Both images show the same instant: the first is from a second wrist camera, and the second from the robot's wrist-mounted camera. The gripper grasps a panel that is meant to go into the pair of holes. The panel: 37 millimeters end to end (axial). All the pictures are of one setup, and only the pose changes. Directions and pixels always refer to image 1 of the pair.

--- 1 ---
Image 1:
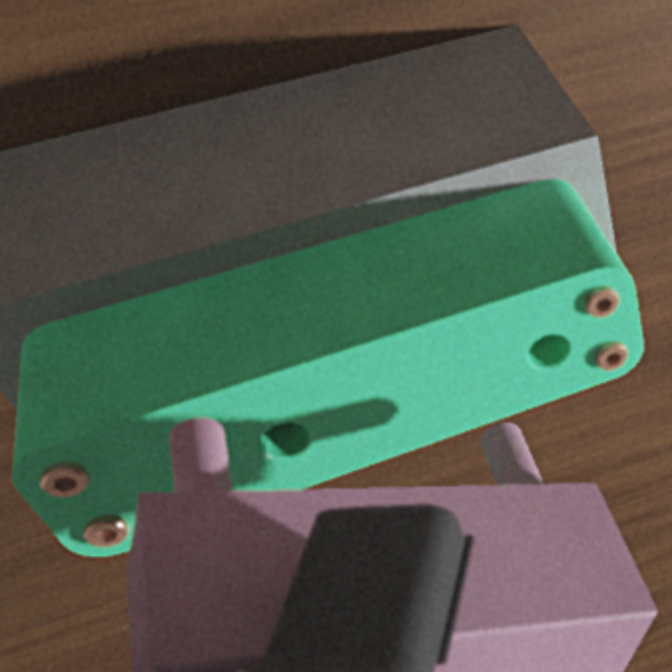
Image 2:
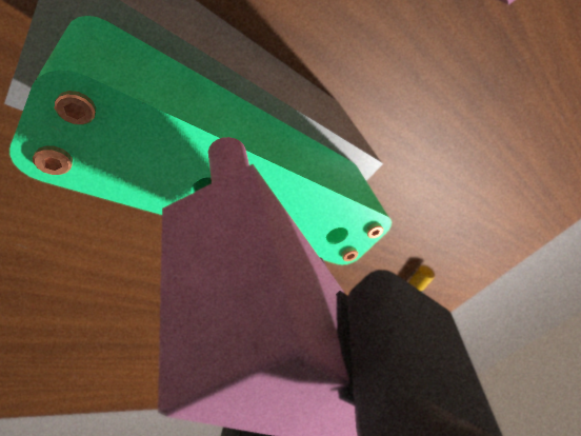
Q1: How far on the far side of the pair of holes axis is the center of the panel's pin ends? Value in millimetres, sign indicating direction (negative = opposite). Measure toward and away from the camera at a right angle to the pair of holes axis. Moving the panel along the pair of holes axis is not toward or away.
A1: -6.1
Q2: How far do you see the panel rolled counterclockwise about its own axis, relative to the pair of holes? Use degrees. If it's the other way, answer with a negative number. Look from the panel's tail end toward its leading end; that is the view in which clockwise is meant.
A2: -29
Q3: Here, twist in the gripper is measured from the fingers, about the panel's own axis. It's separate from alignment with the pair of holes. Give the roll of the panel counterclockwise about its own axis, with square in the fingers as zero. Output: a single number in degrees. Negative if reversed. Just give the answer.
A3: -29
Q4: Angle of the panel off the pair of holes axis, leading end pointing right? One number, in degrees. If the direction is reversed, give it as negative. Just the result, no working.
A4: 0
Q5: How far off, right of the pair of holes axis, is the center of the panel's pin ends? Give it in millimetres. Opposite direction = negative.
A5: -9.0
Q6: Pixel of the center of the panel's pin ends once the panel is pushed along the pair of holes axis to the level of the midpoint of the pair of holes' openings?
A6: [347, 382]
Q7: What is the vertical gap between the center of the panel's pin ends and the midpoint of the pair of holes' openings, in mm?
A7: 10.5 mm

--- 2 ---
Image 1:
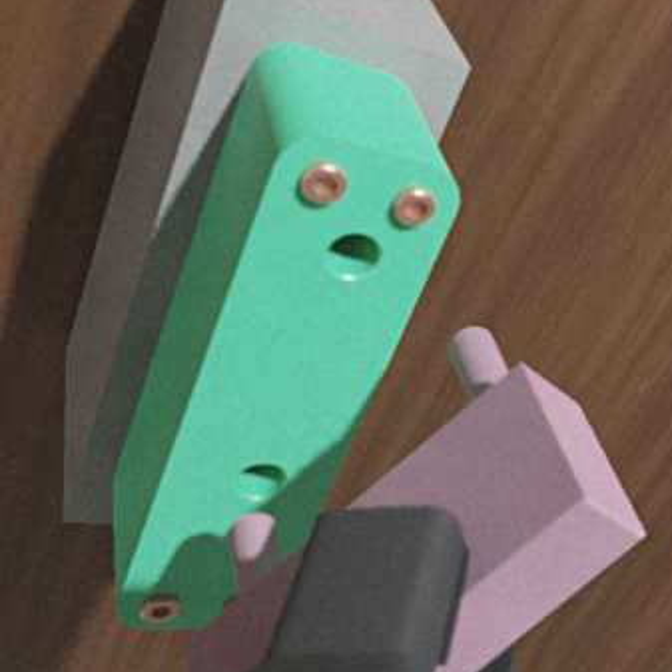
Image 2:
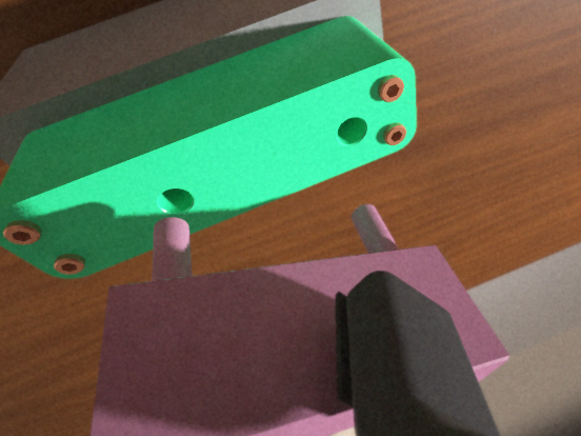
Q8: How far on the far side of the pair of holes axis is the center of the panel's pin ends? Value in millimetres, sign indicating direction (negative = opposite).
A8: 4.4
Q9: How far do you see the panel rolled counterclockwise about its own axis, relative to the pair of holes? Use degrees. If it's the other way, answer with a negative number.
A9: -26
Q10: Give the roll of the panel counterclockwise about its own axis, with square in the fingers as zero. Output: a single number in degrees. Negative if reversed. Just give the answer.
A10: 28
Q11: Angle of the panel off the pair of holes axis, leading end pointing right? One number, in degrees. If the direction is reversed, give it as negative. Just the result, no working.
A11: -1
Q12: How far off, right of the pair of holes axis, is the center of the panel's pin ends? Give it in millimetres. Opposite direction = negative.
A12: 4.6
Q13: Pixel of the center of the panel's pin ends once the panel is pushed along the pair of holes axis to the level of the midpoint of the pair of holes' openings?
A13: [347, 391]
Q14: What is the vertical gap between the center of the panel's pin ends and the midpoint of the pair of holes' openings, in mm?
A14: 8.9 mm

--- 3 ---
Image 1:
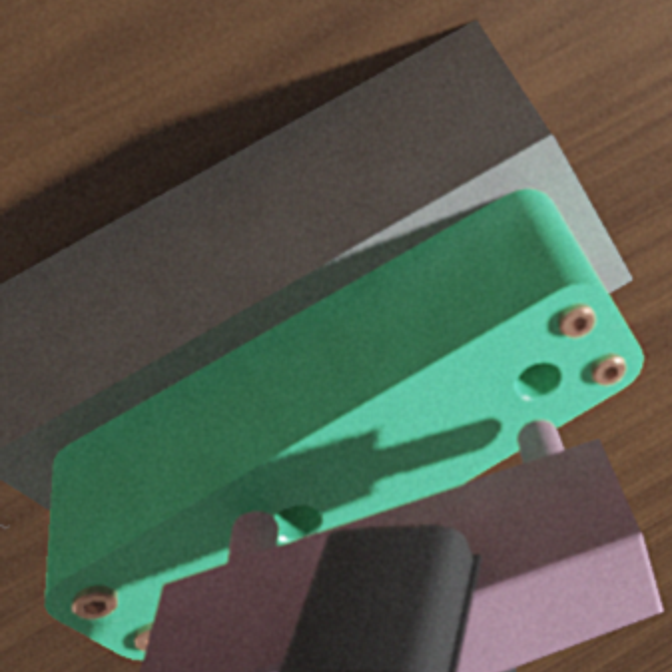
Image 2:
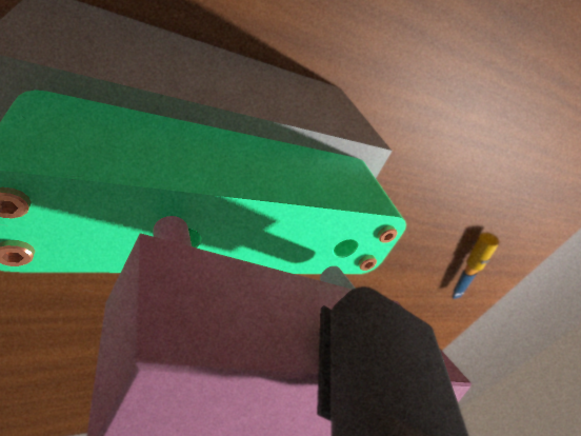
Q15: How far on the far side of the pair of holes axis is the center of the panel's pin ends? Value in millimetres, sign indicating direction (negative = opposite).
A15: 1.1
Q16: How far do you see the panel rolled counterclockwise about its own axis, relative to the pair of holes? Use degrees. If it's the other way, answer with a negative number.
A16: -15
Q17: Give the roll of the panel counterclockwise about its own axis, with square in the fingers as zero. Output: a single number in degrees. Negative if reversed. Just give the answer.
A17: 2
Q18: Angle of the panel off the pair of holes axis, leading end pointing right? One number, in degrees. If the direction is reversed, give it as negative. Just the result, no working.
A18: 5
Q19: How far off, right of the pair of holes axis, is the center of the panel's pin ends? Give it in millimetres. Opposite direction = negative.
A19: -3.4
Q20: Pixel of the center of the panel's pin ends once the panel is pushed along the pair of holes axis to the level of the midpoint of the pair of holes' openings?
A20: [396, 464]
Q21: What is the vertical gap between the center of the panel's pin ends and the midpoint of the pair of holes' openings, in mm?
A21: 3.1 mm
